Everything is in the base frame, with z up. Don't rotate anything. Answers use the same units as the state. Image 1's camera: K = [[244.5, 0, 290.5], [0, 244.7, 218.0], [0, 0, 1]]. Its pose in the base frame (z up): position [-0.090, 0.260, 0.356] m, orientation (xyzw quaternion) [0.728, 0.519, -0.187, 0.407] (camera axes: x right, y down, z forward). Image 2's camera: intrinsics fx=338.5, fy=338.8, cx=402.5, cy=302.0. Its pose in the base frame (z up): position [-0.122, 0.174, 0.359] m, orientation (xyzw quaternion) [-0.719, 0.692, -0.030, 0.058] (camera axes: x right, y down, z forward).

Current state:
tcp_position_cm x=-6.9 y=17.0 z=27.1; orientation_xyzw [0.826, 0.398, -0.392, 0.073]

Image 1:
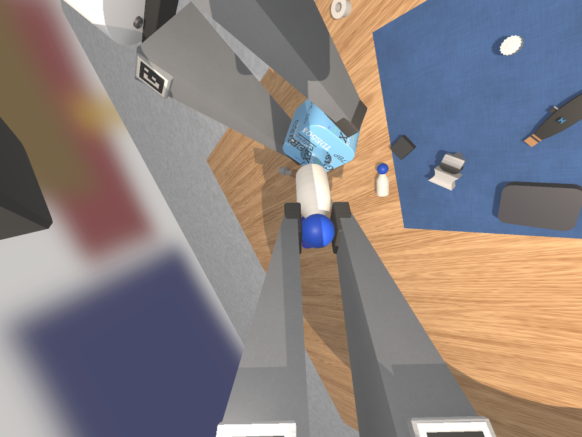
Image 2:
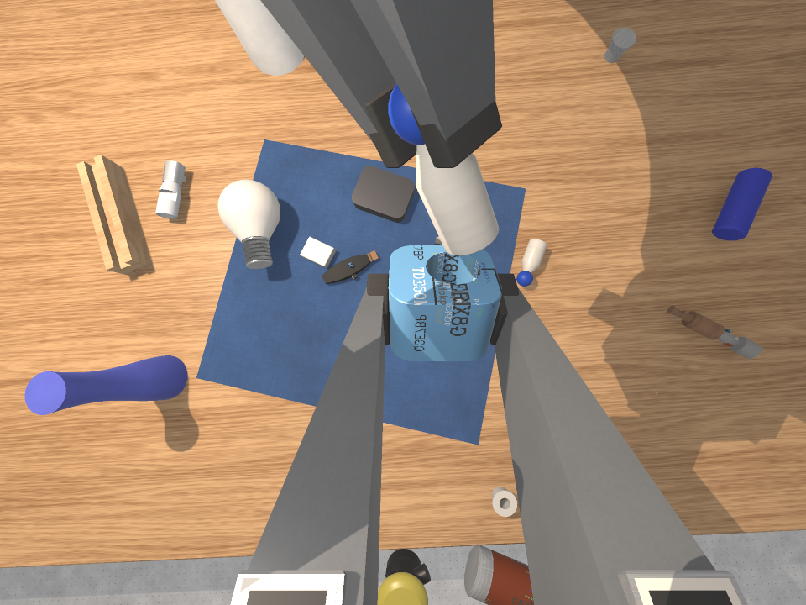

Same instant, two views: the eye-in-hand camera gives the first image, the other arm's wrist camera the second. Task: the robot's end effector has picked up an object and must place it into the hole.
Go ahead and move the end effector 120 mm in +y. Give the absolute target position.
x=-6.9 y=29.0 z=27.1
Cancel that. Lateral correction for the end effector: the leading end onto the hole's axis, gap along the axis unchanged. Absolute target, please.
x=-7.2 y=17.5 z=27.4
